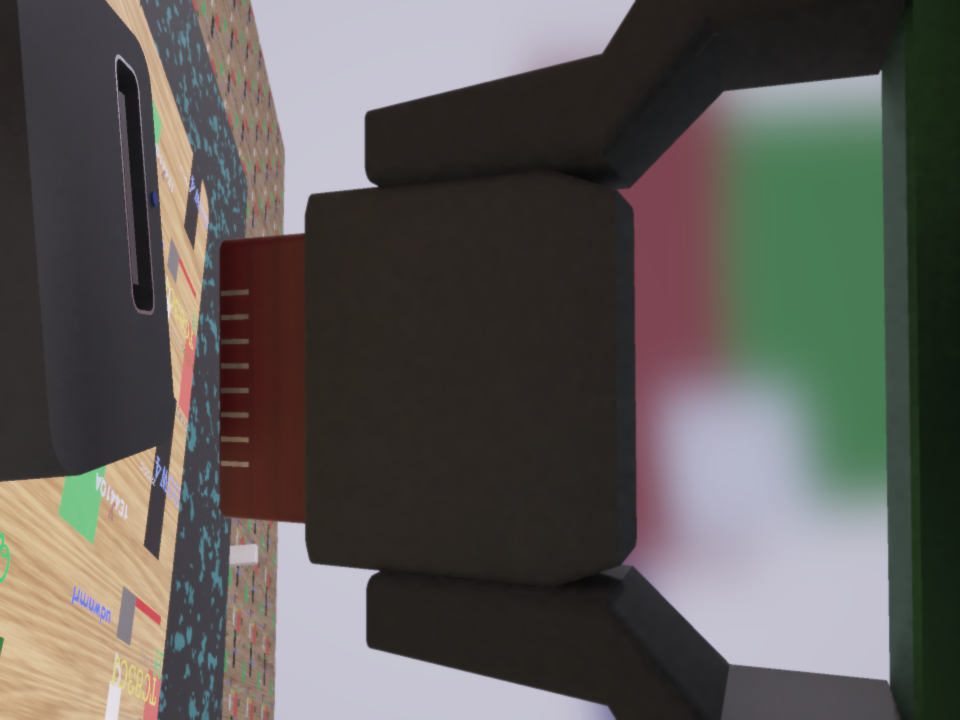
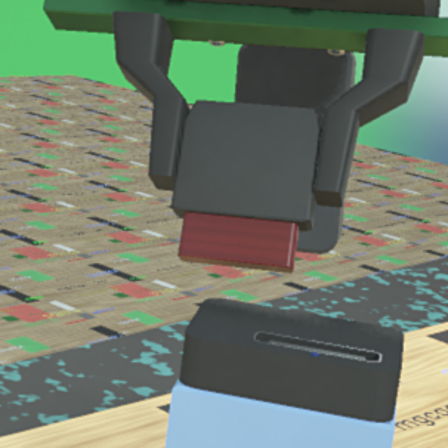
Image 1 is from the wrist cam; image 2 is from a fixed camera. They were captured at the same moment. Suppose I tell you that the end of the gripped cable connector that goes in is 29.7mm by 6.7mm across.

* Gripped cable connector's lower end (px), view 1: [238, 377]
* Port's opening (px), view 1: [135, 188]
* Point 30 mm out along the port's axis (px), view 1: [377, 177]
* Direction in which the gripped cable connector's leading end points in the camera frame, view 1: [-0.93, 0.01, 0.36]
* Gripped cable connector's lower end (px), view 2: [235, 264]
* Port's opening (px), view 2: [317, 347]
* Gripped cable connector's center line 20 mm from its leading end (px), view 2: [245, 190]
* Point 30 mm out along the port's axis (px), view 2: [334, 229]
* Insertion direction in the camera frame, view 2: [-0.11, 0.97, 0.21]
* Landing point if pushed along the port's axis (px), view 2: [228, 315]
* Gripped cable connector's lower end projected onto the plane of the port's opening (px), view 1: [108, 386]
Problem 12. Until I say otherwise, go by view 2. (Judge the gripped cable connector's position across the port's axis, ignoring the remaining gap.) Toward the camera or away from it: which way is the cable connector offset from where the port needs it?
Away
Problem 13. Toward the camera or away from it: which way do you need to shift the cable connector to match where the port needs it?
Toward
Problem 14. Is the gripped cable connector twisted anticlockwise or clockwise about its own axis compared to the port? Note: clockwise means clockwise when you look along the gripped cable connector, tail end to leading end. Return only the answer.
Clockwise
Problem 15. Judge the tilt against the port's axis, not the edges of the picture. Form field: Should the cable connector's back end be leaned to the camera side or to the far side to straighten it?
The back end should be leaned 28° to the camera side.
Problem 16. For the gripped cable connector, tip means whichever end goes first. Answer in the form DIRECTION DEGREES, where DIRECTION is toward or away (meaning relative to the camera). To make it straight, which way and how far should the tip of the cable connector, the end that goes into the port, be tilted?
away 28
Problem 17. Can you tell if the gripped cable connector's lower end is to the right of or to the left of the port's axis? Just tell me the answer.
Left
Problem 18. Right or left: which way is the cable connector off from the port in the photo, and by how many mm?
Left, 23 mm
